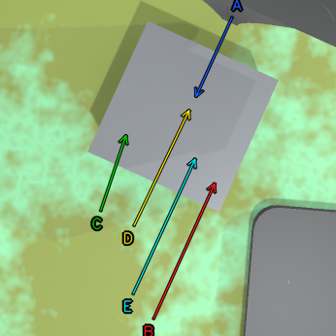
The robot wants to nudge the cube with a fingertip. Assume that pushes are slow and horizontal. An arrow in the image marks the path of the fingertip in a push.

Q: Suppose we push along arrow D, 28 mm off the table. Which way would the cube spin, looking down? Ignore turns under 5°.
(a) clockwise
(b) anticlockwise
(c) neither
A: c
